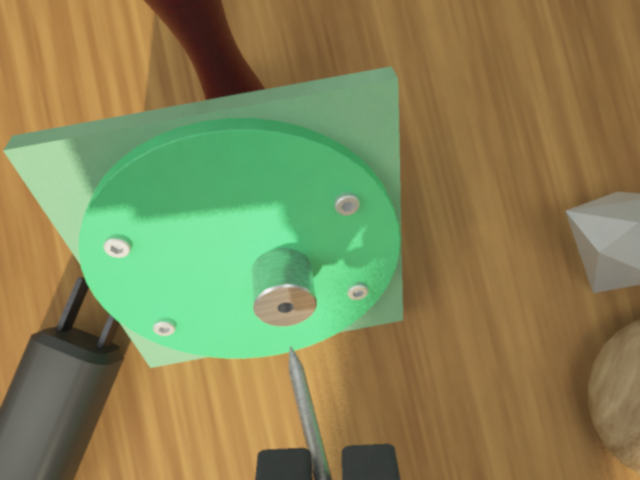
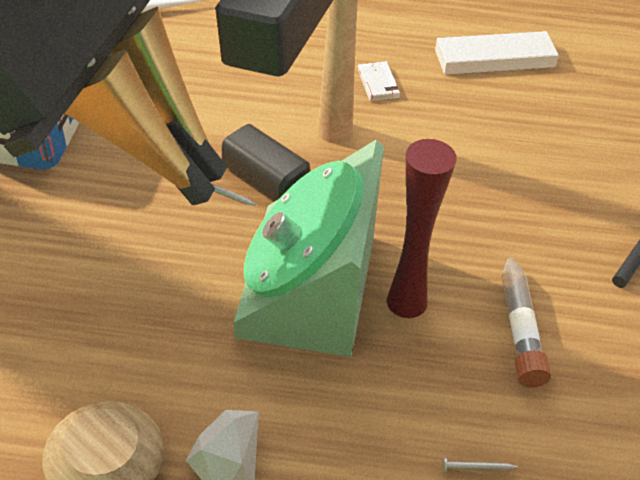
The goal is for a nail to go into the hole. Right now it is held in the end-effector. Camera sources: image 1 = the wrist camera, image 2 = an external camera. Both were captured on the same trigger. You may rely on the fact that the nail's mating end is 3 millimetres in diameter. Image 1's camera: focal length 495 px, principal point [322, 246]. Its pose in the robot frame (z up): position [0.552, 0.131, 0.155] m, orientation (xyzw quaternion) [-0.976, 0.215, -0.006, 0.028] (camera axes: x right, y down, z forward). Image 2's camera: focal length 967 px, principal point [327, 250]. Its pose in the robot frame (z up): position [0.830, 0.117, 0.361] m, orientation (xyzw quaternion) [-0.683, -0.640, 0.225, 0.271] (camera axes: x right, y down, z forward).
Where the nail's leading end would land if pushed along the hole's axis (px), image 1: [285, 297]
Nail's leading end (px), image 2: [256, 205]
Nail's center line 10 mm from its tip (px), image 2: [235, 196]
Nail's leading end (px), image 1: [290, 346]
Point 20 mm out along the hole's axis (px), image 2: [238, 197]
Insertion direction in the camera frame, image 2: [0.69, 0.56, 0.45]
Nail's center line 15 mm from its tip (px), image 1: [309, 424]
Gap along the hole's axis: 12.6 mm
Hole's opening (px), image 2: [272, 224]
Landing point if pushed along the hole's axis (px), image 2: [277, 222]

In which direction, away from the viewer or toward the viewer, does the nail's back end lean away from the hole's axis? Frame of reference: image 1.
Away

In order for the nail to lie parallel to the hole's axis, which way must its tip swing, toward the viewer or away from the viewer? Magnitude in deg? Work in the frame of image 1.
16° away
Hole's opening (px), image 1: [285, 307]
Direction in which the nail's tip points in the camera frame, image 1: [-0.26, -0.83, 0.49]

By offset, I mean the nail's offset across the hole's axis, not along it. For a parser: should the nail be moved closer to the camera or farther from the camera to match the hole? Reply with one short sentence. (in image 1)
It should be moved farther from the camera.
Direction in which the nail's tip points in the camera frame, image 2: [0.88, 0.35, 0.32]
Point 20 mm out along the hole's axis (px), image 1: [294, 390]

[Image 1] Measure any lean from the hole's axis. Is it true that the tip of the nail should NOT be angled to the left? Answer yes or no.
yes
